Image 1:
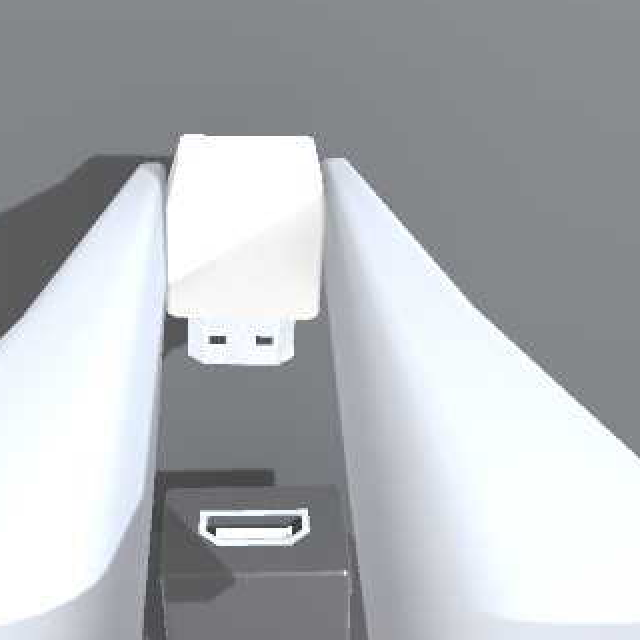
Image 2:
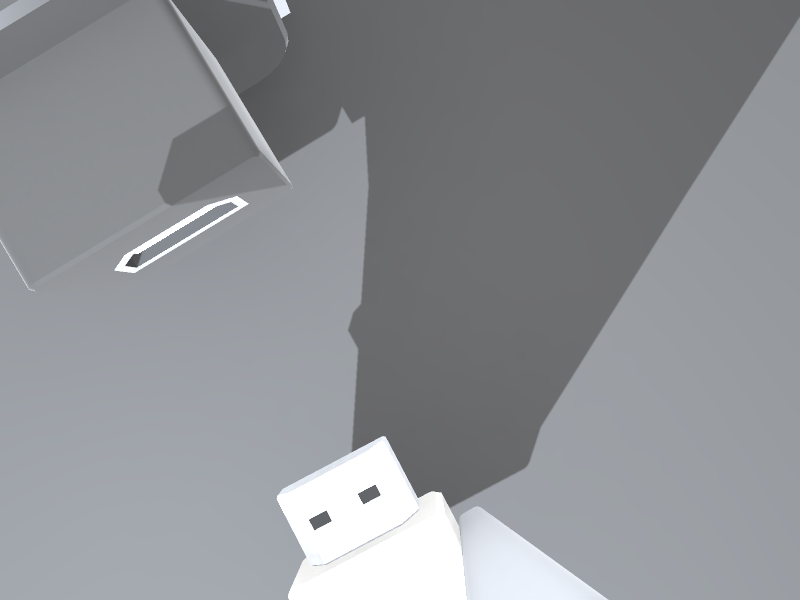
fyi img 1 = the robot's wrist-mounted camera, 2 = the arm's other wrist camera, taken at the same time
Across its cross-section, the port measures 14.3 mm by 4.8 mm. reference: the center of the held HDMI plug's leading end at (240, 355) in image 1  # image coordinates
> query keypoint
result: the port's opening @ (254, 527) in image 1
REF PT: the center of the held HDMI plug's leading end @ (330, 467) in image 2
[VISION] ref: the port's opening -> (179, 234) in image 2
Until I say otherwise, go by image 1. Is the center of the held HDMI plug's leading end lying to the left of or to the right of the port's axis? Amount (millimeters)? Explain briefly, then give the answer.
Tip at (240, 355), port at (254, 527)
Gap along the axis ≈ 32.2 mm
Pushed straight in, it lands at (246, 527)
Its miss has a component of 7.6 px to the left
Scale that way ≈ 6.68 px/mm
Offset = 7.6 / 6.68 = 1.1 mm
Answer: Left, 1.1 mm

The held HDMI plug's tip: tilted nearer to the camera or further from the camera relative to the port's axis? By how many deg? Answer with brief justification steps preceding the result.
If it were straight, the held HDMI plug would be seen about 53° from end-on
It's seen about 52° from end-on
Its back end leans 53 - 52 = 1° nearer to the camera, so its tip points further from the camera
Answer: Further, 1°

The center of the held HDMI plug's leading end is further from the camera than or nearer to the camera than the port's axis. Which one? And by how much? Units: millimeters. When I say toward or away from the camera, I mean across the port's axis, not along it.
0.0 mm

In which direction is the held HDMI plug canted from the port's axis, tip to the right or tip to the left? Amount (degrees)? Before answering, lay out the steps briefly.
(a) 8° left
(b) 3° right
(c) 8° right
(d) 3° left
Tip at (240, 355)
30 mm back along its center line: (246, 158)
If it were straight, that would be at (232, 156)
The difference has a component of 13.8 px to the right
At about 8.29 px/mm, that's 13.8 / 8.29 = 1.7 mm
Its back end leans asin(1.7 / 30) = 3° that way, so its tip points to the left
Answer: d
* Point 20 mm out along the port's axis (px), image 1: (250, 424)
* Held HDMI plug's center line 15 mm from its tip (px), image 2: (390, 584)
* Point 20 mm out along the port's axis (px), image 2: (267, 381)
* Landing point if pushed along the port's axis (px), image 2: (187, 229)
